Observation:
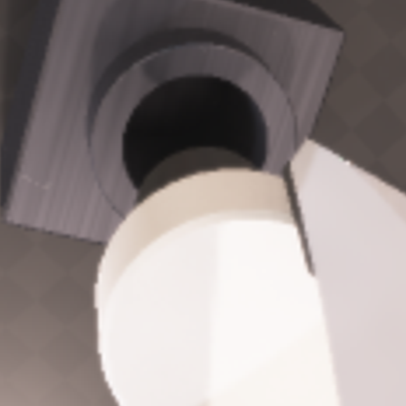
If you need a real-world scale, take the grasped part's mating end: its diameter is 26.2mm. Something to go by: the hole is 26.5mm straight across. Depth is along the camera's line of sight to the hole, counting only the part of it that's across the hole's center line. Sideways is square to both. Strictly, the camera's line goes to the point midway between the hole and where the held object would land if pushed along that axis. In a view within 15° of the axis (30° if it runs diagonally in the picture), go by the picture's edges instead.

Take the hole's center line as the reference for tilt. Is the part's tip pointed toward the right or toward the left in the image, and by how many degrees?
Toward the right, 2°

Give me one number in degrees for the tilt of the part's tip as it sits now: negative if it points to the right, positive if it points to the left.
-2°

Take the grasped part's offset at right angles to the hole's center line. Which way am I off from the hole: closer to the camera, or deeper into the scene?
Deeper into the scene.

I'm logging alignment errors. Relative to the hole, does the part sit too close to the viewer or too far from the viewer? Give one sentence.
It sits too far from the viewer.

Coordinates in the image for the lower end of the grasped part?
[203, 213]

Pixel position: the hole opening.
[195, 145]

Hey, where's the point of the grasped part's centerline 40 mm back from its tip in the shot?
[238, 328]

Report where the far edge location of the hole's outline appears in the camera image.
[221, 208]

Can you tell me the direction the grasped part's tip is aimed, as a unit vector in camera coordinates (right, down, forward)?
[-0.07, -0.37, 0.93]

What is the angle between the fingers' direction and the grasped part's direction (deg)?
5°

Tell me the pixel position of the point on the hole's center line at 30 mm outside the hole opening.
[224, 210]

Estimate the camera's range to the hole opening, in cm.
21.6 cm

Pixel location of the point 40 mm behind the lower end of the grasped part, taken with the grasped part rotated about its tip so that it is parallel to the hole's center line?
[250, 330]

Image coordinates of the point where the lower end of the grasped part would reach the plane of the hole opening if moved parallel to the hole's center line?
[184, 165]
